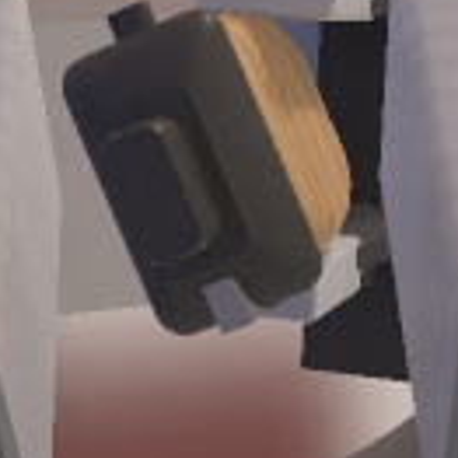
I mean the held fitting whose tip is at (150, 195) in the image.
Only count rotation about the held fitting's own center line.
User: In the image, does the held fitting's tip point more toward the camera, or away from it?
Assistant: toward
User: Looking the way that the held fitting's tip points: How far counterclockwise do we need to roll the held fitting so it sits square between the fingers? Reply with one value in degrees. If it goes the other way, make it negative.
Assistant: 26
